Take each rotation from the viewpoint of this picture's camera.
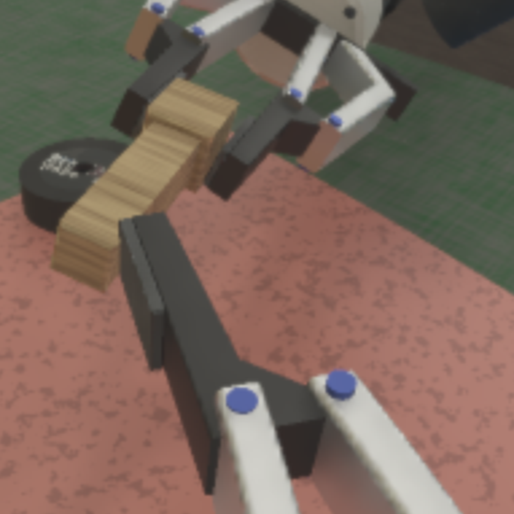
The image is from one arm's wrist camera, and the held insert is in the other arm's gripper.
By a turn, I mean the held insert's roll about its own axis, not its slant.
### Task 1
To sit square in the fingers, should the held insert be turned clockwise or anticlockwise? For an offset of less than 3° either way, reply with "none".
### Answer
clockwise
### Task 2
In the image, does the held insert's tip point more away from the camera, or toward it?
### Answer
toward
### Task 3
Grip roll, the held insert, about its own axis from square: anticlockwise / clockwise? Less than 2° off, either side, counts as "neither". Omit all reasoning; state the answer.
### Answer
anticlockwise
